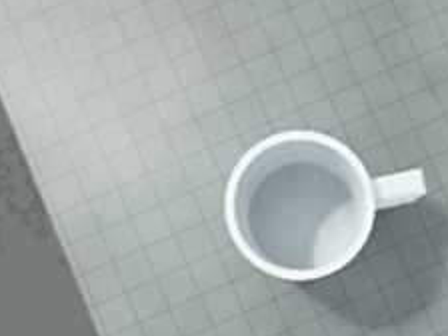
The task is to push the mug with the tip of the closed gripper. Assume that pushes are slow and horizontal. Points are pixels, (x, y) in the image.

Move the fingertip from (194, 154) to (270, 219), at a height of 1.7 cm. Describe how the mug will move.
It slides, and turns counterclockwise by about 15° (seen from above).
